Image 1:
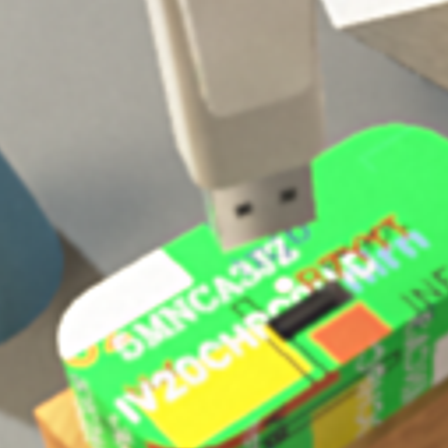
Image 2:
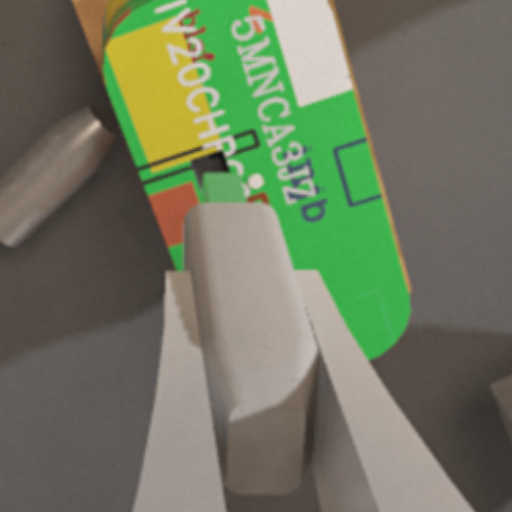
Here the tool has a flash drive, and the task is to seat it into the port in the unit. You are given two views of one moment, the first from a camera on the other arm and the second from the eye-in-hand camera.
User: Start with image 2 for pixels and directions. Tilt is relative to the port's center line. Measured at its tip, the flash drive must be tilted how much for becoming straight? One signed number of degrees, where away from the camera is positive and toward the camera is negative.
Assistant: -3°

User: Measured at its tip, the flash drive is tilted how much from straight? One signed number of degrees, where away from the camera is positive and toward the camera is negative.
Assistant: +3°

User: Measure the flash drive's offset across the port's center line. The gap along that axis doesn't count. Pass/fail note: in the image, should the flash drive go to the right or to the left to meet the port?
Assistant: To the right

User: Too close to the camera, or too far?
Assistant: Too close.

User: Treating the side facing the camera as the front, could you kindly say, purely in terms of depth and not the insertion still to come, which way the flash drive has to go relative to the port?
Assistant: Toward the back

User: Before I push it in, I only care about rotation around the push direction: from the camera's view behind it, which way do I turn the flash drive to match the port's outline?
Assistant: Counterclockwise

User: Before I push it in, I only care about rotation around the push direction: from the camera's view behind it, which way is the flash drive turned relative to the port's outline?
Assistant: Clockwise

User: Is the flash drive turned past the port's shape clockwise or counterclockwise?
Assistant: clockwise
